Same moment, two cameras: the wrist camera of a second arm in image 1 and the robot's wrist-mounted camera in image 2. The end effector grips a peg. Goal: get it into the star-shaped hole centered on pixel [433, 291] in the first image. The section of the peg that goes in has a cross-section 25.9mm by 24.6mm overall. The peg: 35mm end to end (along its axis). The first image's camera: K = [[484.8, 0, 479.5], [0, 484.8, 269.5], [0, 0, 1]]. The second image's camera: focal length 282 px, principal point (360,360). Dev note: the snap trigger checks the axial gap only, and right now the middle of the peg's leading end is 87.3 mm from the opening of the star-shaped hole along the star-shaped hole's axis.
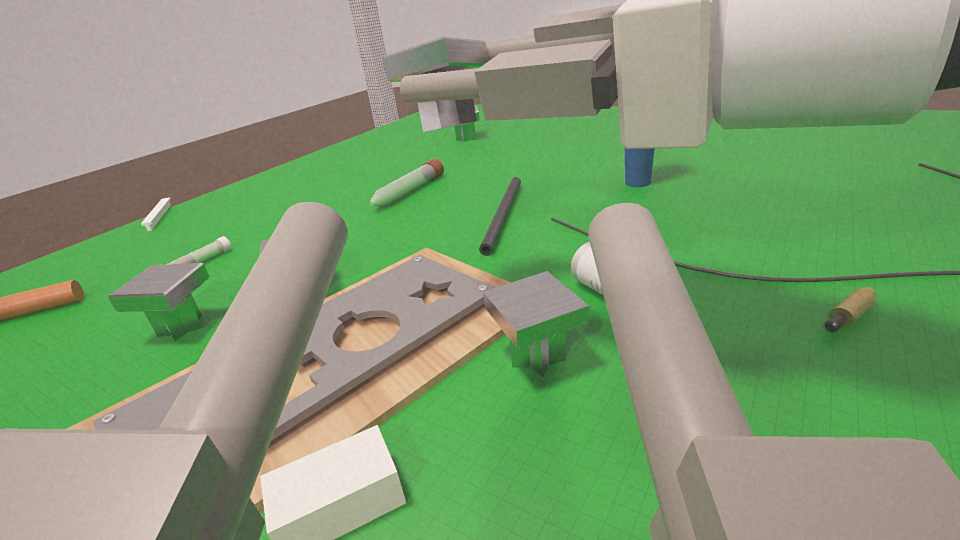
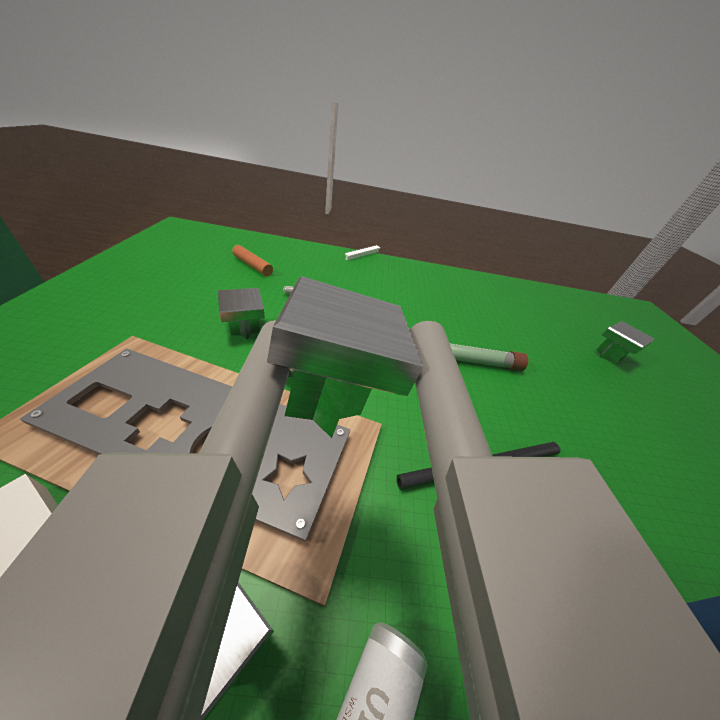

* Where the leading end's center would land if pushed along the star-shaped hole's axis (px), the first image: (471,281)
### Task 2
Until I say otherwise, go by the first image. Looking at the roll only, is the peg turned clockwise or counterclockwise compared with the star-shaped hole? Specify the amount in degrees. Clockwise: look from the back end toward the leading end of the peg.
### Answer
Counterclockwise, 17 deg
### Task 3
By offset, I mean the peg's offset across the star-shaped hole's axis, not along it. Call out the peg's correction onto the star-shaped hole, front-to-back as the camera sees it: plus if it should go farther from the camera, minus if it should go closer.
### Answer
-4 mm
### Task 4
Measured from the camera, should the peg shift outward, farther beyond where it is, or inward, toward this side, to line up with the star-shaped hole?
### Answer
Inward
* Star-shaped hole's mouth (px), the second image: (288,473)
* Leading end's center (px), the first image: (450,126)
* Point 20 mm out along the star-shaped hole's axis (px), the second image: (287,456)
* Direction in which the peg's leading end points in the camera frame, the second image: [-0.31, 0.80, 0.51]
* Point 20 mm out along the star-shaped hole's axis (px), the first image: (427,260)
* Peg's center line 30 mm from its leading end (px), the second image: (347,329)
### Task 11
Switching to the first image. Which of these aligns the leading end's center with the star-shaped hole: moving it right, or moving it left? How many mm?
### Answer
Left, 22 mm
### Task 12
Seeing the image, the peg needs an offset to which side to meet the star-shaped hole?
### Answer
The left
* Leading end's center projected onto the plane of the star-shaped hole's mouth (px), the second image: (313,503)
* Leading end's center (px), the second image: (322,406)
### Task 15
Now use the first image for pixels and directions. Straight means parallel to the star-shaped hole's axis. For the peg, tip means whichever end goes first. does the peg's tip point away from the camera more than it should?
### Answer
no
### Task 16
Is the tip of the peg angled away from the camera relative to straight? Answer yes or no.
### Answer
no
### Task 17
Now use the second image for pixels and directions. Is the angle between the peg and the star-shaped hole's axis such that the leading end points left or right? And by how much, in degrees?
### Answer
Left, 11 deg
